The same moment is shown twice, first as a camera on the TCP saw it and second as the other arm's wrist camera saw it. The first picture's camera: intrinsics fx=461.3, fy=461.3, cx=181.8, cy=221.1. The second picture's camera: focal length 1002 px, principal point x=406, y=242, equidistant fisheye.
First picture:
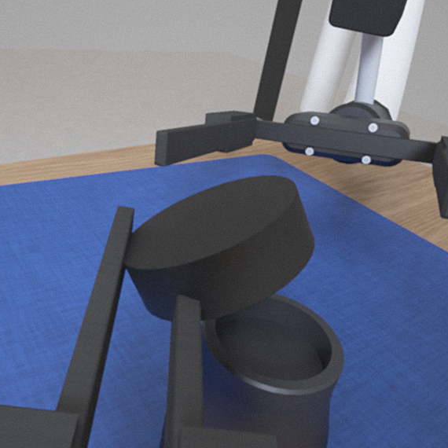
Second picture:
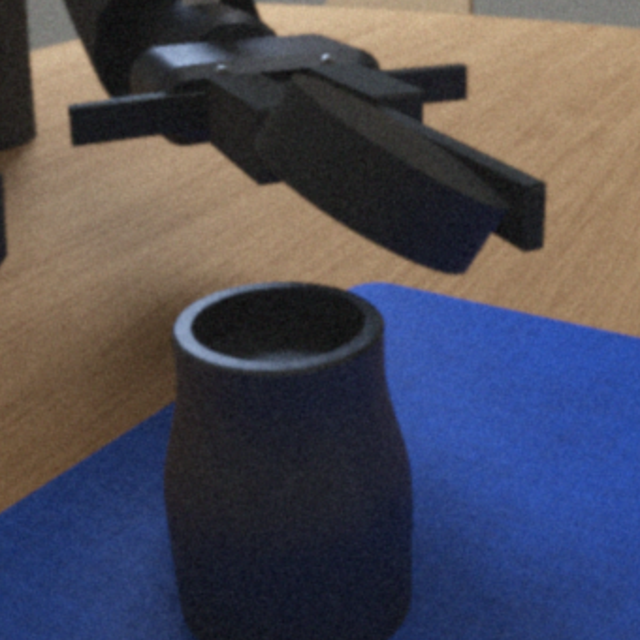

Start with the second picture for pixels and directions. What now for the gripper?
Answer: Swing the gripped item's tail end 32° to the left and 4° toward the viewer, pivoting on its leading end. Shift the gripped item 17.7 mm to the left and 6.4 mm toward the viewer. Then push it straight on.
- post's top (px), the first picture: x=272, y=333
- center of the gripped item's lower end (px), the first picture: x=225, y=265
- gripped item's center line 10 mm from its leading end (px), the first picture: x=212, y=235
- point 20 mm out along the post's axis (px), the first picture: x=289, y=281
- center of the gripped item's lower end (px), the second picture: x=361, y=205
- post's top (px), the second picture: x=277, y=321
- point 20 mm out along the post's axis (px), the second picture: x=273, y=229
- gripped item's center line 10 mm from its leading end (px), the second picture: x=387, y=163
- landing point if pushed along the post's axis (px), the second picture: x=363, y=305
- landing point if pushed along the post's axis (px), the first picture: x=212, y=325
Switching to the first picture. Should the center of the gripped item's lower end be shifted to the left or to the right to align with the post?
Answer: right
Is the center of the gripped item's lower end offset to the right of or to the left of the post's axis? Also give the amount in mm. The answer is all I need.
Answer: 18.2 mm left
